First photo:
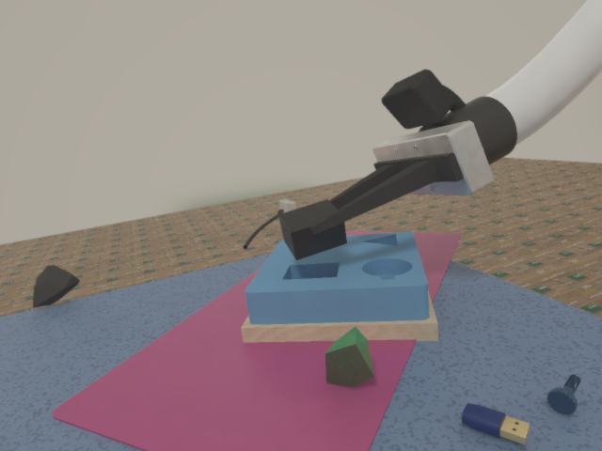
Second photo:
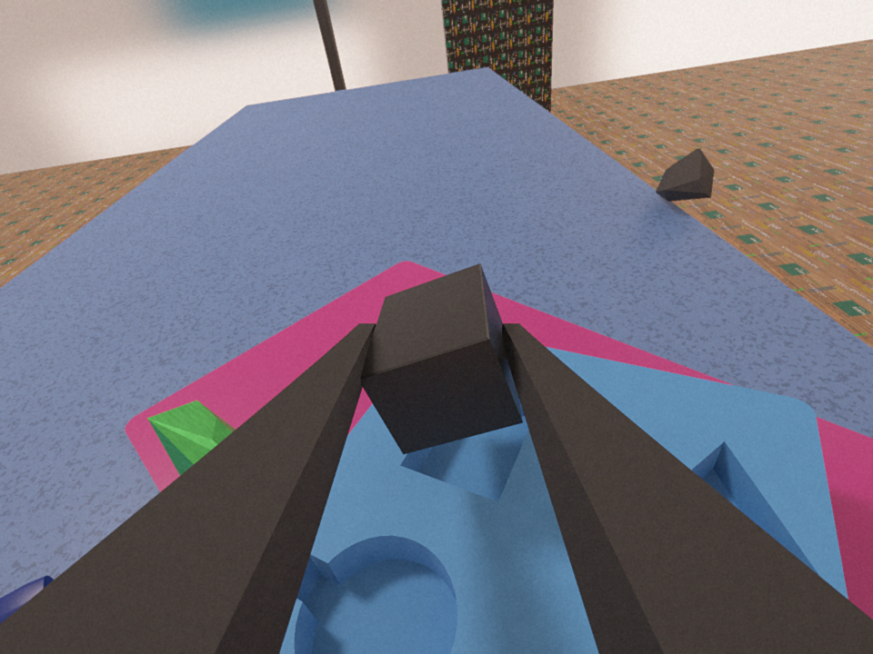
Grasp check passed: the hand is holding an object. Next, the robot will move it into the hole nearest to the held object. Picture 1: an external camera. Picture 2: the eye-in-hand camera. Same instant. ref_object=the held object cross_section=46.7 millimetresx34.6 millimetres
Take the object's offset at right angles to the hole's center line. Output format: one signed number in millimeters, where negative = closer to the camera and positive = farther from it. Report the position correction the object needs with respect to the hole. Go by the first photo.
1.3
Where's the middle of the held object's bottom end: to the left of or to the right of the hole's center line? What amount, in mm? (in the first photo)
Right, 5.5 mm
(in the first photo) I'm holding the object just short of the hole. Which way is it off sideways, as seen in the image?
Right.
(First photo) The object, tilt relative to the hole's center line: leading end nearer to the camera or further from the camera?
Further
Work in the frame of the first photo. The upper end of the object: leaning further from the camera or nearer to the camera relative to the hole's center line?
Nearer
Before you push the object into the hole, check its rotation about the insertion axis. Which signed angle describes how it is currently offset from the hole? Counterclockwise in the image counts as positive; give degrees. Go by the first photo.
+27°
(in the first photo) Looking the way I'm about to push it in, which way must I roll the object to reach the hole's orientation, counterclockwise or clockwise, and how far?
Clockwise, 27°.
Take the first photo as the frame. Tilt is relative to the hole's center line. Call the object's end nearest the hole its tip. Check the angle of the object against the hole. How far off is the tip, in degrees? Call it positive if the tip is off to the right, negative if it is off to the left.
+3°
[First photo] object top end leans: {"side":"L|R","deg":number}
{"side":"L","deg":3}
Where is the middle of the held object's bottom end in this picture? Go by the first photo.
(314, 242)
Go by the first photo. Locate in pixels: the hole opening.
(311, 270)
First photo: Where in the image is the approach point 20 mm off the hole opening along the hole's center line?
(309, 249)
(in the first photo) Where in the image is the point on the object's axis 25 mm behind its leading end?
(310, 218)
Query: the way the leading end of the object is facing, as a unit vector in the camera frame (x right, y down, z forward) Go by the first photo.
[0.16, 0.85, 0.51]
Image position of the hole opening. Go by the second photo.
(475, 428)
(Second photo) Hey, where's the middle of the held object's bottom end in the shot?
(461, 387)
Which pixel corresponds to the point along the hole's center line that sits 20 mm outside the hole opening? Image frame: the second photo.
(470, 389)
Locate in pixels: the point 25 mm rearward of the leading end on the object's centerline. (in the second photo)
(431, 323)
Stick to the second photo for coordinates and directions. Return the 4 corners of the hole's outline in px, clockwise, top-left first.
(458, 373), (543, 395), (498, 502), (400, 465)
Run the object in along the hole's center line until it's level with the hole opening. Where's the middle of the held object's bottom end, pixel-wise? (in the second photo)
(468, 440)
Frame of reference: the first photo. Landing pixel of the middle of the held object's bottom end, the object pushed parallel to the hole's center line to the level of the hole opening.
(318, 270)
